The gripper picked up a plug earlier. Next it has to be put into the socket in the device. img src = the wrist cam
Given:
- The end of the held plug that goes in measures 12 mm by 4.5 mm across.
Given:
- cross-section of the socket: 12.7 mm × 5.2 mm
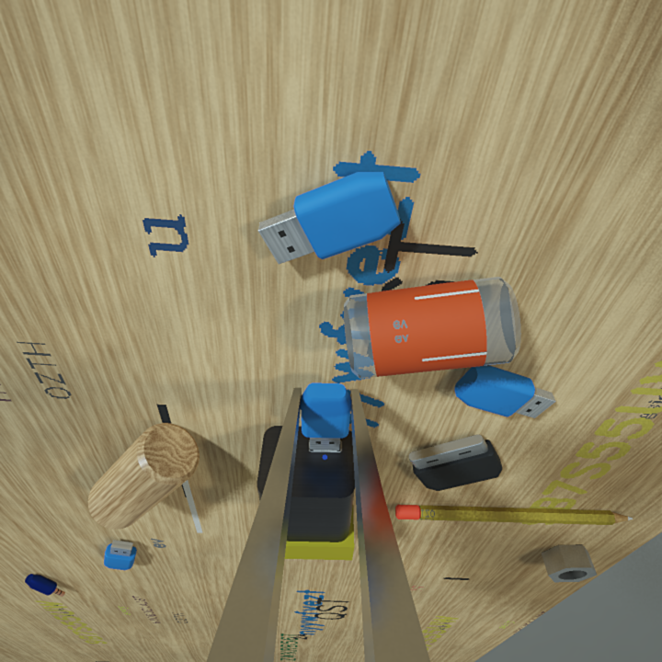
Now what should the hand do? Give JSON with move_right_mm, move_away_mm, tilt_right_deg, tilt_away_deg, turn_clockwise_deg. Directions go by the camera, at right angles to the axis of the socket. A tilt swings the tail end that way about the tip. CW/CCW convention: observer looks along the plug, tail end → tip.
{"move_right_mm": 0.1, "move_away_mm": 0.0, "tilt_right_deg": 0, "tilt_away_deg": 0, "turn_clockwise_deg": 0}
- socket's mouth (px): (325, 445)
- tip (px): (324, 445)
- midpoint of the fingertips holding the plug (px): (326, 392)
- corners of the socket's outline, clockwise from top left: (310, 439), (340, 440), (340, 451), (309, 451)
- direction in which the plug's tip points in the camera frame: [-0.02, 0.72, 0.69]
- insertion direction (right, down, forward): [-0.02, 0.72, 0.69]
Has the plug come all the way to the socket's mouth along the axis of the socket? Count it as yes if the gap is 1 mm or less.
yes
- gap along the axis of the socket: 0.2 mm
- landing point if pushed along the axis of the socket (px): (324, 445)
